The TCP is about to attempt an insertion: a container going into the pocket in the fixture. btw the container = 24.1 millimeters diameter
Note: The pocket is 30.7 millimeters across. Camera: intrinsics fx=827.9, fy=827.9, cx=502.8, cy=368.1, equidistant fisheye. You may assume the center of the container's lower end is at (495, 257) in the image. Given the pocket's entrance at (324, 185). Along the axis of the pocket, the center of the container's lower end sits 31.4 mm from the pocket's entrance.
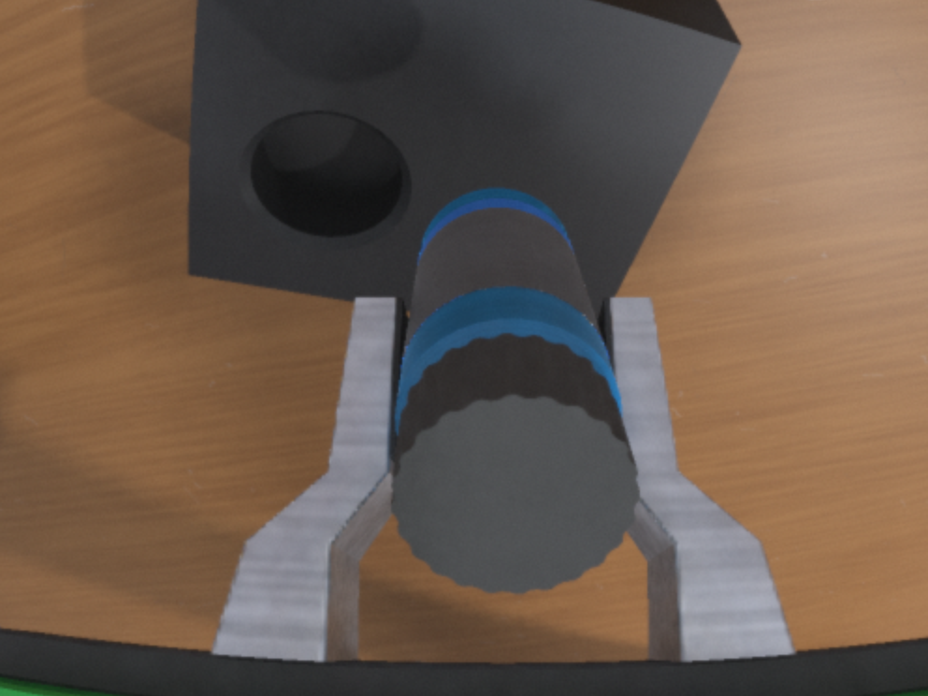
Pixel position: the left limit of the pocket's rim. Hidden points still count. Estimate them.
(248, 178)
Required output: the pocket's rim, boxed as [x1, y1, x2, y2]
[248, 119, 401, 243]
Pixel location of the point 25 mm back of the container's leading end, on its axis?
(500, 323)
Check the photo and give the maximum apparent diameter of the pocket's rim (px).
154
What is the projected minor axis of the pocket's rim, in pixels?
122
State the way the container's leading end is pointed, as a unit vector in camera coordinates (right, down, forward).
[-0.04, -0.47, 0.88]
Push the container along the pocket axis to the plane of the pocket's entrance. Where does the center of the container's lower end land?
(493, 146)
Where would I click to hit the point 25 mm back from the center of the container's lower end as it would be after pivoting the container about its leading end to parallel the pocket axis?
(497, 378)
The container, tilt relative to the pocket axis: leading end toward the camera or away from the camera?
away
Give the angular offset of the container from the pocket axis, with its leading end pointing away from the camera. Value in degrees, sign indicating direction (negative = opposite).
21
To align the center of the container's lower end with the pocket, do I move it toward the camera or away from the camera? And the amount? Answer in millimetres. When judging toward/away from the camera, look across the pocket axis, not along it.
13.6 mm away
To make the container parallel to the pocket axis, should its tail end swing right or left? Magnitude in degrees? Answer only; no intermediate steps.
2 degrees right
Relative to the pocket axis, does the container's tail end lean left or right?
left
